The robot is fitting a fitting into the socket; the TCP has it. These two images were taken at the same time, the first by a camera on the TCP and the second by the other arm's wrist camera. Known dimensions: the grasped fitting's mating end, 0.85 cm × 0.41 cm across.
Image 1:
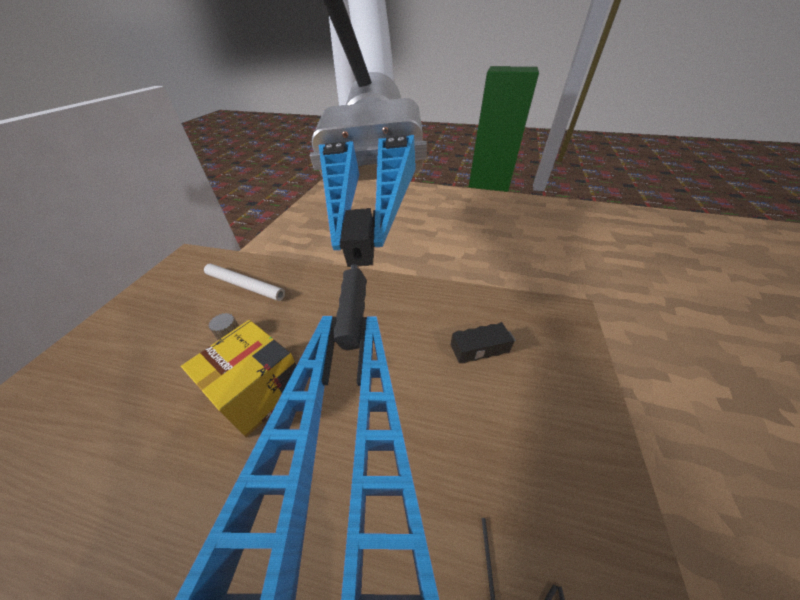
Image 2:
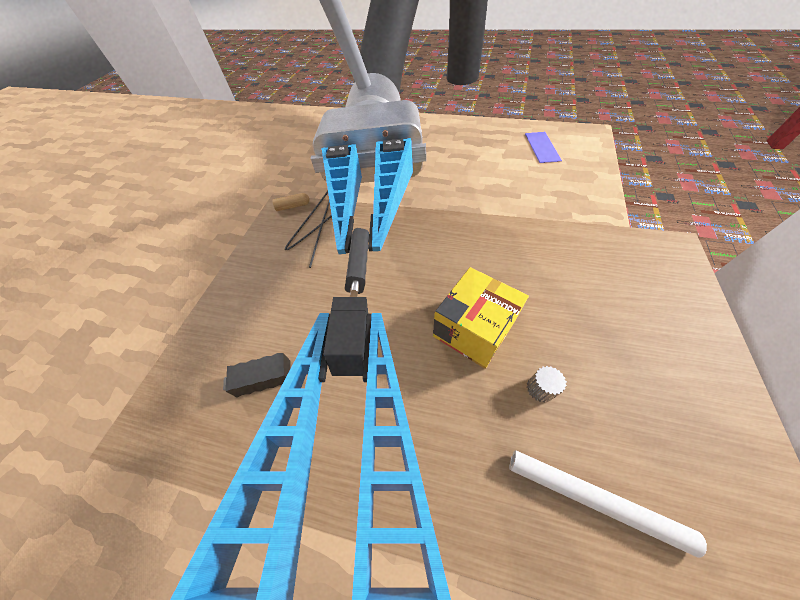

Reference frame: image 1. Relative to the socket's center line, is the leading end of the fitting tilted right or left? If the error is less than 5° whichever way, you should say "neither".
neither
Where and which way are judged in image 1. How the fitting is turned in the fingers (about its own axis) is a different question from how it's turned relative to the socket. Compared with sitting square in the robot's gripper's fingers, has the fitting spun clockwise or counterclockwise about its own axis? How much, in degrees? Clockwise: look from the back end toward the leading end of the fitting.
counterclockwise, 19.3°
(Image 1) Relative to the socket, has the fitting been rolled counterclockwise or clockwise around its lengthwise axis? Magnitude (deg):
counterclockwise, 13.3°
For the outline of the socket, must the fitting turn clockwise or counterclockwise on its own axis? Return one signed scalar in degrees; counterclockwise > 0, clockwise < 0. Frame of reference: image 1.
-13.3
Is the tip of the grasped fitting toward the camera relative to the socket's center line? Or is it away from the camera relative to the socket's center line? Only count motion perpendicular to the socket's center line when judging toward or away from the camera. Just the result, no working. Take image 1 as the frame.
away
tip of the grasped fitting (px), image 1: (356, 269)
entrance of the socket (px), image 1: (357, 253)
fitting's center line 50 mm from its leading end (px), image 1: (347, 342)
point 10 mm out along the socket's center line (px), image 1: (355, 265)
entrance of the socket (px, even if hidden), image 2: (352, 309)
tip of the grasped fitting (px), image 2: (353, 294)
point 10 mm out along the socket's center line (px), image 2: (353, 295)
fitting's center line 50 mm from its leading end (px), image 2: (360, 236)
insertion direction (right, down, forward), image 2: [0.00, 0.78, -0.63]
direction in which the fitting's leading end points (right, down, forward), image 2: [0.00, 0.78, -0.63]
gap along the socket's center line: 12 mm
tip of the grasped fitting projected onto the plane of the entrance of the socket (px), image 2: (352, 311)
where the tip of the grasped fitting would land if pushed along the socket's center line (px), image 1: (357, 255)
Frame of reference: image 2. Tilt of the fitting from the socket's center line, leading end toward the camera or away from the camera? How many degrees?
0.0°
